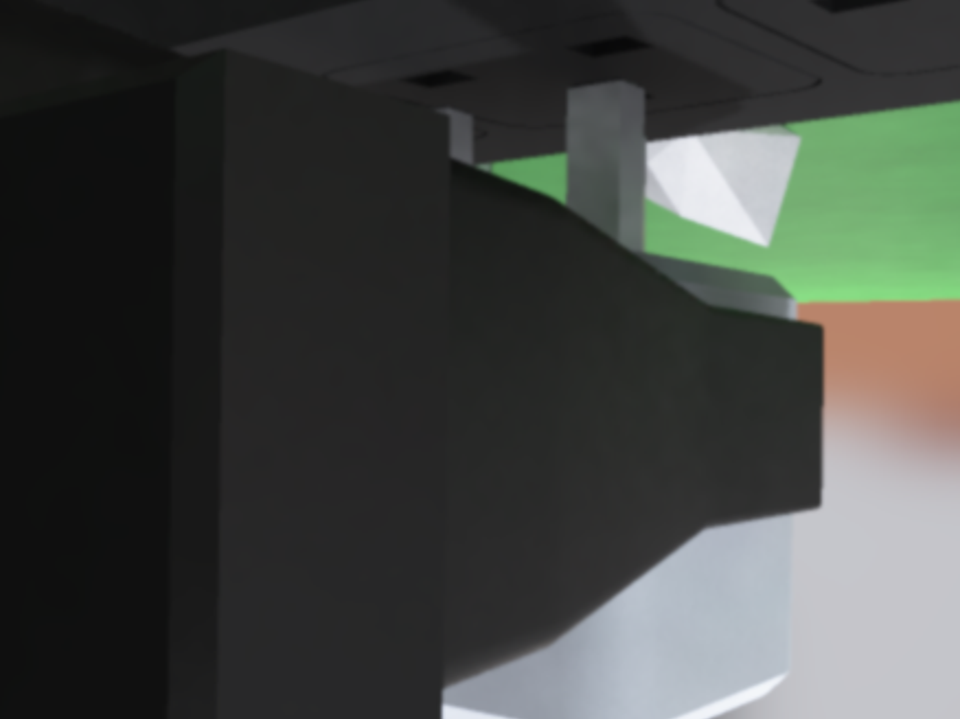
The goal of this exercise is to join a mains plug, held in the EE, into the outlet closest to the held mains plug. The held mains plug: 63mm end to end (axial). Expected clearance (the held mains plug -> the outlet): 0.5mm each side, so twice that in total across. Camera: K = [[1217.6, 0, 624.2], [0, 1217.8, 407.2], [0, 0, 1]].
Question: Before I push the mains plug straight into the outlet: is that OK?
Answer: Not yet. Shift the mains plug 2 mm closer to the camera. Then guide it straight in.

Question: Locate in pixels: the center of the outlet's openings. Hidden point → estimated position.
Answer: (576,81)

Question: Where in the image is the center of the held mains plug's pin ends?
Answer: (573,116)

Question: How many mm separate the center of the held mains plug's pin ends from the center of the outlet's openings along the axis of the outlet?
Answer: 3 mm

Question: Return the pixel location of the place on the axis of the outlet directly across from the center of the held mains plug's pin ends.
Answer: (576,113)

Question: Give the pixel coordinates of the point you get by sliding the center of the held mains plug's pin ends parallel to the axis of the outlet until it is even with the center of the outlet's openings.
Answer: (572,84)
